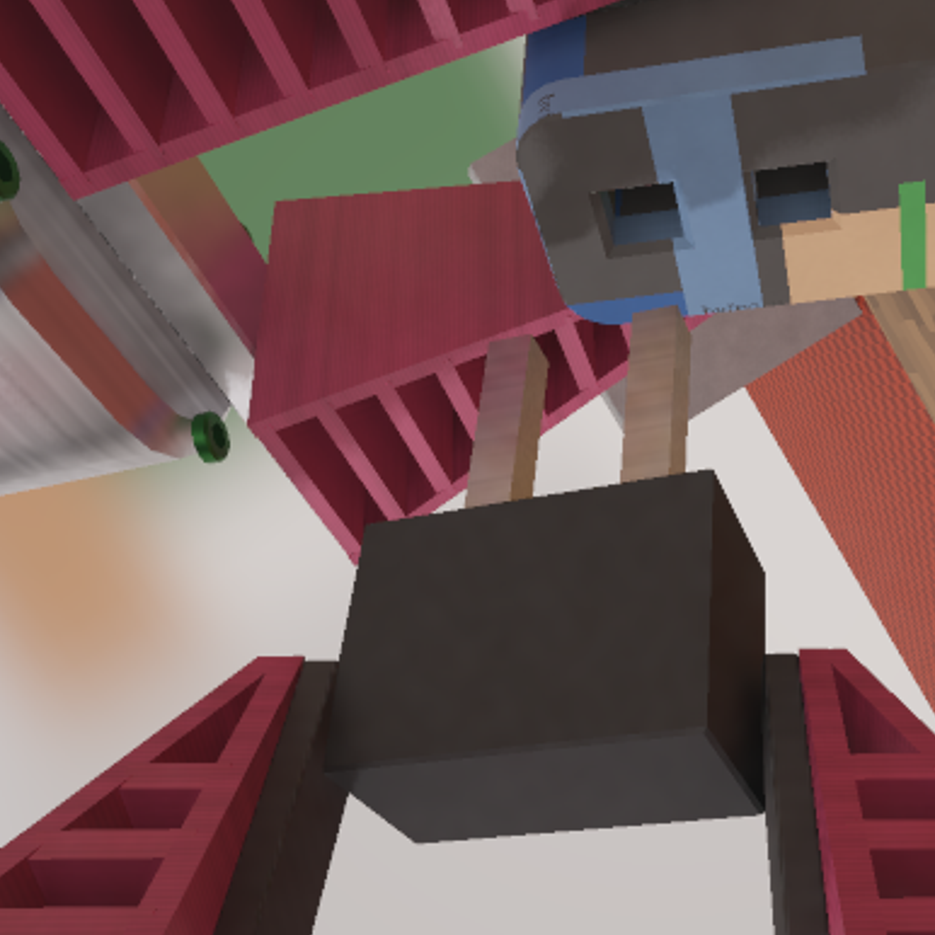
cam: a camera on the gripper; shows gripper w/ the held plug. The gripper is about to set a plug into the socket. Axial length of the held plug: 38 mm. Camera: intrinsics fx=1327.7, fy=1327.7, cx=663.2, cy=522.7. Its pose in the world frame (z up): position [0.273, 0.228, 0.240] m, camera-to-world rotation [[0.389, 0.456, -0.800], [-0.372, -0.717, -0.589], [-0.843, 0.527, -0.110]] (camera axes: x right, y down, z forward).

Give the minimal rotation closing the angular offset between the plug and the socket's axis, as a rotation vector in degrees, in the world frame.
[1, 2, 0]

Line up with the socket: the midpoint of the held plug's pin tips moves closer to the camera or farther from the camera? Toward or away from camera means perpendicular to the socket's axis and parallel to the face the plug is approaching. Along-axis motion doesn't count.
Closer

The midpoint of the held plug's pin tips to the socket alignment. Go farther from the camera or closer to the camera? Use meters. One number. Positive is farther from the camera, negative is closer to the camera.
-0.0047
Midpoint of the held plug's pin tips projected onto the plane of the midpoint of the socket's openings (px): (592,254)

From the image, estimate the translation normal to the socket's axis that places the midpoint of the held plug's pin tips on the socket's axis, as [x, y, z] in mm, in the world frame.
[5.8, 0.4, -9.5]

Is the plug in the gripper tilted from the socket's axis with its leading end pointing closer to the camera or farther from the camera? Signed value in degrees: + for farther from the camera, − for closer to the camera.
0

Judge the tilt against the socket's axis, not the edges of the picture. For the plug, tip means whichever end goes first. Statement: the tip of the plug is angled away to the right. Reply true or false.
true

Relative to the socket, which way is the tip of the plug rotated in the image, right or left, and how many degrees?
Right, 3 degrees
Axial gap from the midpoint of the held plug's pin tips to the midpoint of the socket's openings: 0.0093 m

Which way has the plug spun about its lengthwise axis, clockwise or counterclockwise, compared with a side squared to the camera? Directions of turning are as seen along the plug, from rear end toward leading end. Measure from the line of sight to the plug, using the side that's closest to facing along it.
Counterclockwise
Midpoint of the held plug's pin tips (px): (589,338)

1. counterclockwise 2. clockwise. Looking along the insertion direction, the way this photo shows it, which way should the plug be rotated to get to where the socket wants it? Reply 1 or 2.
2
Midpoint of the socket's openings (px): (717,211)

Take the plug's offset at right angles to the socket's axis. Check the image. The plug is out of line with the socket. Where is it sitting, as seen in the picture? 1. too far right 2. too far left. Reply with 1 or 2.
2

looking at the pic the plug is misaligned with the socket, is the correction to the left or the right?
to the right
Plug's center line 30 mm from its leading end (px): (556,681)

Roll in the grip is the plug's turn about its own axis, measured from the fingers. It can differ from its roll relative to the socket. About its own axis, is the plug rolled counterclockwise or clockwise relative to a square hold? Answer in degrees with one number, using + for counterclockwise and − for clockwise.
+17
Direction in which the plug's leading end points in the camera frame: [0.04, -0.83, 0.56]

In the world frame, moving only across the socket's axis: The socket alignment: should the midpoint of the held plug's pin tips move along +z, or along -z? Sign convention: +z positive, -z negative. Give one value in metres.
-0.0095
